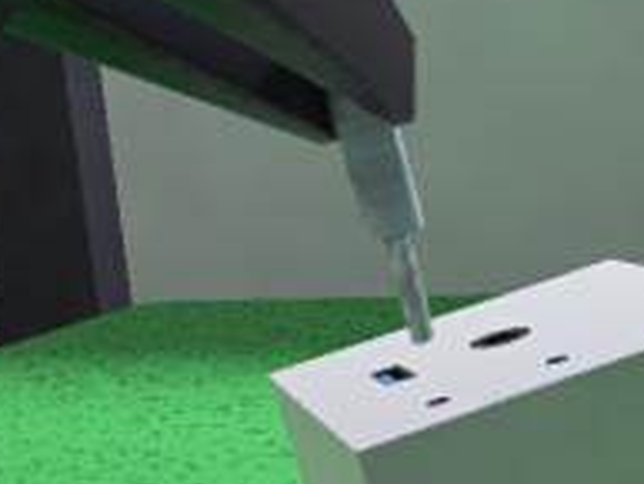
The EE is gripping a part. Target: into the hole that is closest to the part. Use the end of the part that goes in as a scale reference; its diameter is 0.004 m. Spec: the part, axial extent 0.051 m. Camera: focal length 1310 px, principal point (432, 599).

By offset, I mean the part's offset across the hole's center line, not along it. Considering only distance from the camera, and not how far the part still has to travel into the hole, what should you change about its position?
Move it farther from the camera
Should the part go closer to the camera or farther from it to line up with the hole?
Farther
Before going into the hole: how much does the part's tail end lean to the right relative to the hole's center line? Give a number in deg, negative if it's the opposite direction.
0
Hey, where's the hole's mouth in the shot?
(438, 401)
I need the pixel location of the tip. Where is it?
(424, 342)
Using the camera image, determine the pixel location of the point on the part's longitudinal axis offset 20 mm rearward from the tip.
(391, 220)
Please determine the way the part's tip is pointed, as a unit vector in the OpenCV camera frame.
[0.25, 0.88, 0.40]
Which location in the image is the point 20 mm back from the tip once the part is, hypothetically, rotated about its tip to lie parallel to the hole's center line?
(391, 220)
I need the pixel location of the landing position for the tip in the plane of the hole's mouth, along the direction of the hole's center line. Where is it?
(442, 411)
